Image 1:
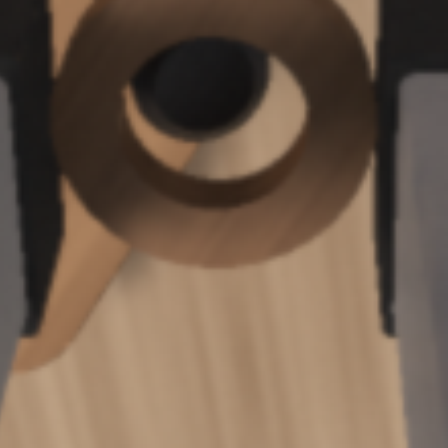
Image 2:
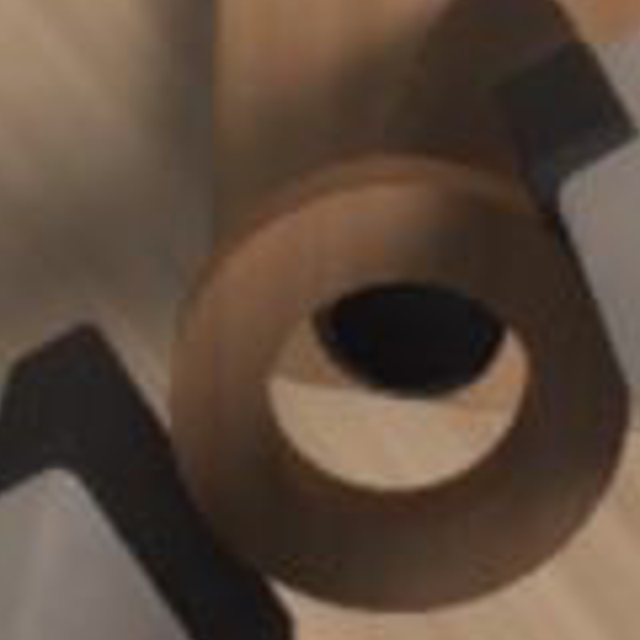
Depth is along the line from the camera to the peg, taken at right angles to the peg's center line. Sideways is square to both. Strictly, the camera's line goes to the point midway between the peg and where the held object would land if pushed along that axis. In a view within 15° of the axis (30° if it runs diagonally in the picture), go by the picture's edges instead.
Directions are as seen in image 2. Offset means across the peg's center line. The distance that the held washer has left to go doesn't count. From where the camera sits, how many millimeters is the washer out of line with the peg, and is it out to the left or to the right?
0.7 mm, to the right

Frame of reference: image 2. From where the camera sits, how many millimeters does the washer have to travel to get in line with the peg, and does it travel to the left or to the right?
0.7 mm, to the left

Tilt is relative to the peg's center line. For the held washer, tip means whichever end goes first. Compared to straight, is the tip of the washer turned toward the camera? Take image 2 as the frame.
No

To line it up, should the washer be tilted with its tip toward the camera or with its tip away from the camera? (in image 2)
Tilt it 10° with its tip toward the camera.

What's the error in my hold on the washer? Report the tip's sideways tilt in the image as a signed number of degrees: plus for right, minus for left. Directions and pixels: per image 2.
-10°

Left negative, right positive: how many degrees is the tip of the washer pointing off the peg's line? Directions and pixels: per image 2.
-10°

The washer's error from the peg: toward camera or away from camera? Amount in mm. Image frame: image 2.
Away from camera, 0.7 mm.

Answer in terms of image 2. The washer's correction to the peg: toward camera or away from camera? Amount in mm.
Toward camera, 0.7 mm.
